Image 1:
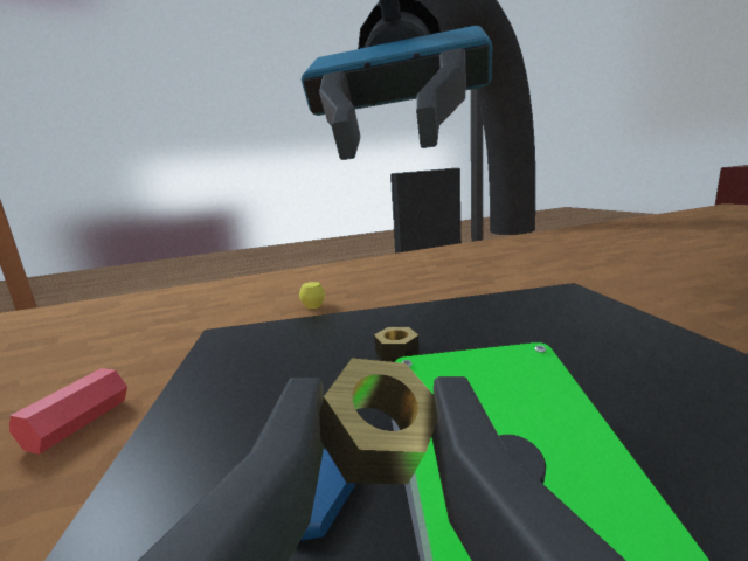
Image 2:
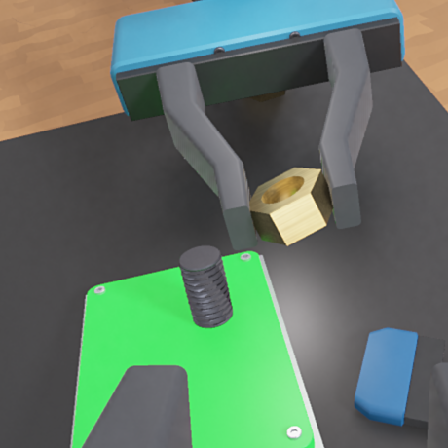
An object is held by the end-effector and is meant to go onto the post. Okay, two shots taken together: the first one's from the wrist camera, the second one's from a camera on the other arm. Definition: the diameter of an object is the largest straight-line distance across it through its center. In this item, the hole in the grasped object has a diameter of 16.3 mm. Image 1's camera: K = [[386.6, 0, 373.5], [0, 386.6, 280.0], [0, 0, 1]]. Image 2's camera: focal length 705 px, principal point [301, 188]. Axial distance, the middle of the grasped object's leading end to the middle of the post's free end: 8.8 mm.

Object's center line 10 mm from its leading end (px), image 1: [381, 410]
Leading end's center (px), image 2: [299, 221]
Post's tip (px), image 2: [199, 256]
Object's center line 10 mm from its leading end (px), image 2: [287, 198]
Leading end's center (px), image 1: [371, 434]
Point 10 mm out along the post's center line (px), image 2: [194, 233]
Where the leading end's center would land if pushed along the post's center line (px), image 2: [302, 242]
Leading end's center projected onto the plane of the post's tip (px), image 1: [373, 455]
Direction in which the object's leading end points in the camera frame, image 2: [0.42, 0.81, 0.41]
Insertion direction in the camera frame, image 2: [0.13, 0.88, 0.46]
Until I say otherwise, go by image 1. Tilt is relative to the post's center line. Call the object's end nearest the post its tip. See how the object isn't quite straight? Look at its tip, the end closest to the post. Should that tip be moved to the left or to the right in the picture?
Right
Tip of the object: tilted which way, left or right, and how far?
17° to the left
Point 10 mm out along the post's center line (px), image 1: [520, 433]
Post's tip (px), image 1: [515, 457]
